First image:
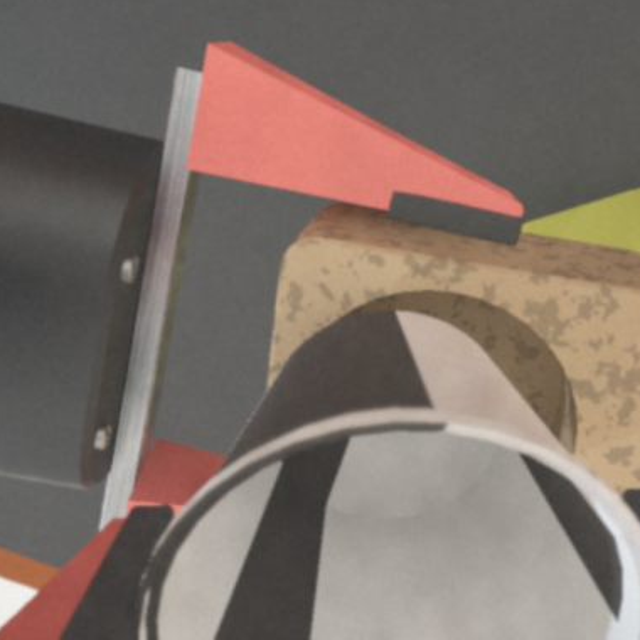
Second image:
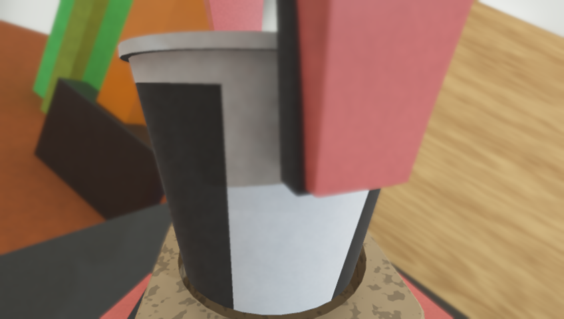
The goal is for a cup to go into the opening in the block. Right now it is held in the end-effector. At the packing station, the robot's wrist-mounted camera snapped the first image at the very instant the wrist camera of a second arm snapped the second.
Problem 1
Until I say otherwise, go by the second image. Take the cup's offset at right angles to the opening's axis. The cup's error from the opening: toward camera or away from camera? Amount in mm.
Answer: Toward camera, 8.0 mm.
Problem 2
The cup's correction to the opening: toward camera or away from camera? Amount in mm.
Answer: Away from camera, 8.0 mm.
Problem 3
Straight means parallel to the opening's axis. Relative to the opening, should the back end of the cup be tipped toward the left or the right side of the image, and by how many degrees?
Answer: Toward the left side, 2 degrees
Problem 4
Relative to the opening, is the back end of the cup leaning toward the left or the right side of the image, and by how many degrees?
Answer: Toward the right side, 2 degrees
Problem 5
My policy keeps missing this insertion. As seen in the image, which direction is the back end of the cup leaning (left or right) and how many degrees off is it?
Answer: Right, 2 degrees
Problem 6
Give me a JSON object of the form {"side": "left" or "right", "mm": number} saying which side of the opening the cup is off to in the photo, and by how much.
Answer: {"side": "left", "mm": 0.8}
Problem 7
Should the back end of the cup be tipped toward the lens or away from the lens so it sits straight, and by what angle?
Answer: Toward the lens, 8°
